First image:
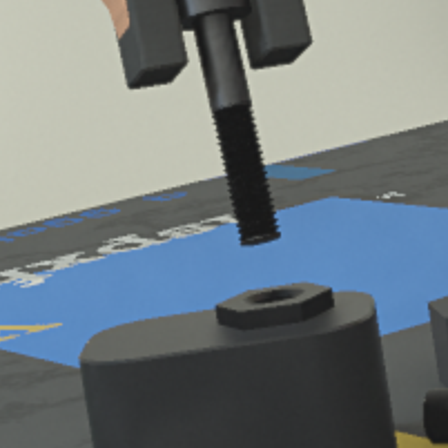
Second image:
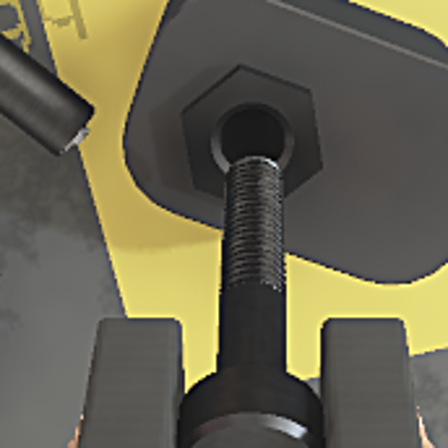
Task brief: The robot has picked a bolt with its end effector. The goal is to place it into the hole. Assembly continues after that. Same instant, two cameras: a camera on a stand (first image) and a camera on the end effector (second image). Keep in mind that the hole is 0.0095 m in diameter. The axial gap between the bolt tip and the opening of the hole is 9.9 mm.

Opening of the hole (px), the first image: (273, 296)
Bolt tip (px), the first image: (260, 241)
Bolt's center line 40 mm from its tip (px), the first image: (214, 31)
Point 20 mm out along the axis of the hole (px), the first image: (256, 188)
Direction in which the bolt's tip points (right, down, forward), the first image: [0.22, 0.95, -0.23]
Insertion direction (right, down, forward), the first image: [0.15, 0.99, 0.07]
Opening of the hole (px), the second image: (252, 142)
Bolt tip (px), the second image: (254, 178)
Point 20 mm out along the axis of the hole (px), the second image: (255, 186)
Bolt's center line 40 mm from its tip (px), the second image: (251, 400)
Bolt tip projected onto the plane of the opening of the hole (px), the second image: (253, 157)
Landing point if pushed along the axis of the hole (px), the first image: (269, 294)
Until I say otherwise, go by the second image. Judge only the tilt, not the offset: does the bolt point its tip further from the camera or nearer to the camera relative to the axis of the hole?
Nearer
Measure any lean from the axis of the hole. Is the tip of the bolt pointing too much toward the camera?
Yes
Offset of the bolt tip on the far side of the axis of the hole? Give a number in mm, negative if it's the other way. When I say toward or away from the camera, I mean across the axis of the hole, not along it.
2.1
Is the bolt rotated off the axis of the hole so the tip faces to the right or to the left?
Right
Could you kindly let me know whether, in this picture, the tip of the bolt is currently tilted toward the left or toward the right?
The tip is tilted toward the right.
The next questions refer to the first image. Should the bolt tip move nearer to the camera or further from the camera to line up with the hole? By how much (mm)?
Nearer, 2.0 mm
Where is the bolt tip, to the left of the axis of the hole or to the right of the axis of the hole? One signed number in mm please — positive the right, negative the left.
-0.6
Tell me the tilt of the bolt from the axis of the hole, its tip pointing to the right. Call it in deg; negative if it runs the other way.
3.3
